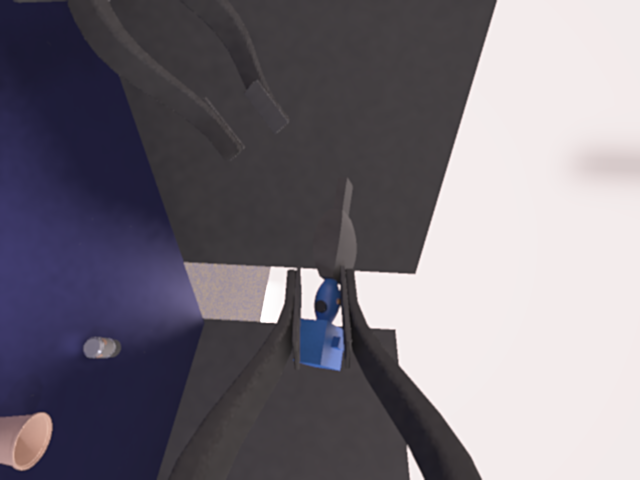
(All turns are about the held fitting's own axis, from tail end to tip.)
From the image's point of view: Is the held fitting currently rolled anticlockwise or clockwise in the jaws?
Anticlockwise
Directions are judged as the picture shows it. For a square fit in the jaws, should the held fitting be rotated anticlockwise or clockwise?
Clockwise
